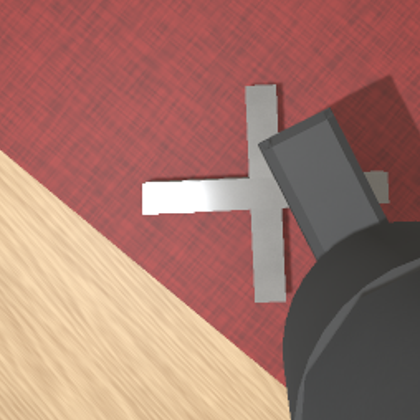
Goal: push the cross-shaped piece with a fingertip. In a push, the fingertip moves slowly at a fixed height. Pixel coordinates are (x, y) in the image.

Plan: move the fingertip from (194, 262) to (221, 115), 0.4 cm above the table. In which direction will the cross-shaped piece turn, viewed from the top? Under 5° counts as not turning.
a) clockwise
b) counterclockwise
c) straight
a
